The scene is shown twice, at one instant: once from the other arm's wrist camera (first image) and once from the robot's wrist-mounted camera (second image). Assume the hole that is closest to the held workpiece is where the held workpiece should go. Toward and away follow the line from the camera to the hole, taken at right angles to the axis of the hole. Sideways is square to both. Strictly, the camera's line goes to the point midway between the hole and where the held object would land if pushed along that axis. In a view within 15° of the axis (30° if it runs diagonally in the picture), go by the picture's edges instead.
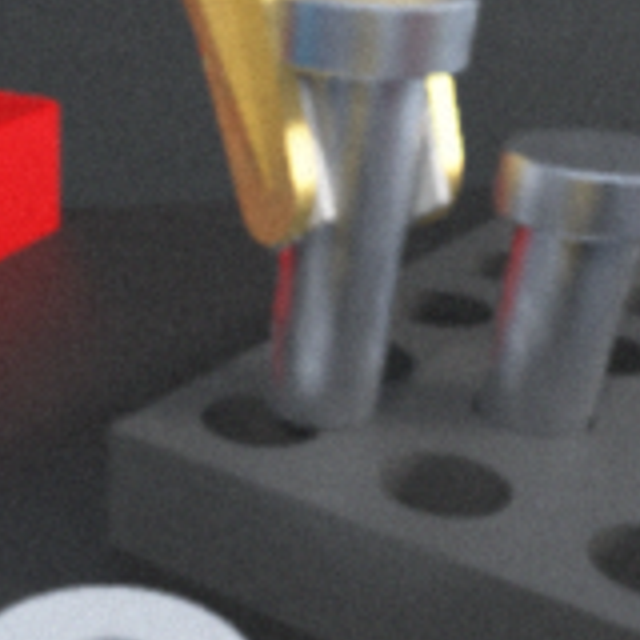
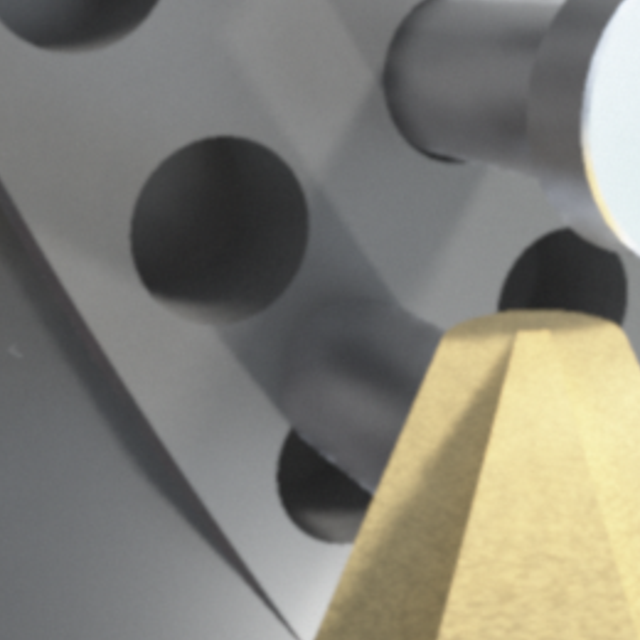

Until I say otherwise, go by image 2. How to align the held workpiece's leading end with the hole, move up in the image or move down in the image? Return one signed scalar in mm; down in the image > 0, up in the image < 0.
9.5
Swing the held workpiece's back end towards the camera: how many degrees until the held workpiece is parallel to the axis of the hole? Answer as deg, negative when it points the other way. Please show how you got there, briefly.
If it were straight, the held workpiece would be seen about 32° from end-on
It's seen about 32° from end-on
Its back end leans 32 - 32 = 0°
Answer: 0
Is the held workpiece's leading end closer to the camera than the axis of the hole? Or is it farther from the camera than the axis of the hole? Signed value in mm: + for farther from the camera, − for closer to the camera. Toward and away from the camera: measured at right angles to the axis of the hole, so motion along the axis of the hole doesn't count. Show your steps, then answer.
Image 2: tip at [352, 374], hole at [356, 465]
Image 1: tip at [319, 407], hole at [261, 419]
Let g be the gap along the axis, d the offset away from image 2's camera, and s the offset downward in image 2
s ≈ -9.5 mm
In image 2 it looks -7.4 mm out along the axis: 0.56 g + 0.83 d + 0.04 s = -7.4
In image 1 it looks 3.2 mm out along the axis: 0.9 g - 0.43 d + 0.07 s = 3.2
Solving: g = 0.2 mm, d = -8.6 mm
Answer: -8.6
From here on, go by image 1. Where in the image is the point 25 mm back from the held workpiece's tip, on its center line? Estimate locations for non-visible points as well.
[337, 278]
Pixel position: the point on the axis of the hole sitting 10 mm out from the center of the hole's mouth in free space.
[267, 369]
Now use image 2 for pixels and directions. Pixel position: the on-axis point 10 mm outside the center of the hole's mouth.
[392, 492]
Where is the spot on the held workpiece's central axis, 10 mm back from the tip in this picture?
[389, 397]
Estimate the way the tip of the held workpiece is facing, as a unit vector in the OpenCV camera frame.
[-0.57, -0.13, 0.81]
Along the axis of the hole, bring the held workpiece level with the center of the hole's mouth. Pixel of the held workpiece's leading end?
[352, 374]
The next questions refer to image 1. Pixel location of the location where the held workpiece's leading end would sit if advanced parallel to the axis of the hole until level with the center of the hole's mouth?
[319, 408]
